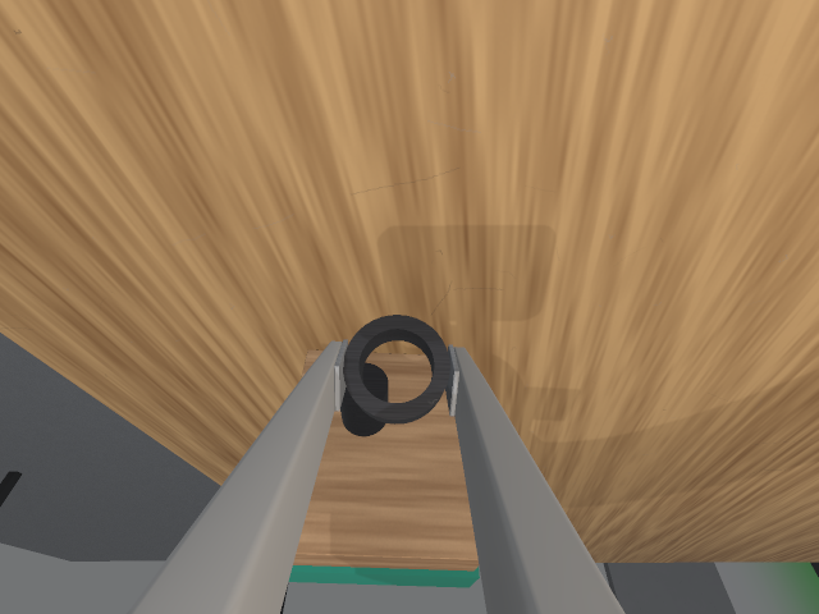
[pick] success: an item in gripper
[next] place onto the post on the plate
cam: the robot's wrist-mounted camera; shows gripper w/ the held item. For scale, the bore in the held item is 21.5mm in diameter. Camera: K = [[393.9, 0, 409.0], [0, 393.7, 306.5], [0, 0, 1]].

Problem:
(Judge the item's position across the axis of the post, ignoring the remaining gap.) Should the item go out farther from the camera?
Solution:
Yes
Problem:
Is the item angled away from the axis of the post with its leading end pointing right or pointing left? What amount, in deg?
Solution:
3.2° right
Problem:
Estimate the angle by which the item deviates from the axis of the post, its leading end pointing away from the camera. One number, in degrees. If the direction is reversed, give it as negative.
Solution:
20.2
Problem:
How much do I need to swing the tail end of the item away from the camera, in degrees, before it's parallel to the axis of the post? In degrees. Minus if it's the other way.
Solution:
20.2
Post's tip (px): (362, 384)
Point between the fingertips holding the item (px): (397, 362)
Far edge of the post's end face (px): (362, 362)
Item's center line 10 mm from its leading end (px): (396, 366)
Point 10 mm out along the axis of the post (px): (361, 368)
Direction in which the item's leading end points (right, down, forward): [-0.01, 0.38, 0.93]
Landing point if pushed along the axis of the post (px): (396, 399)
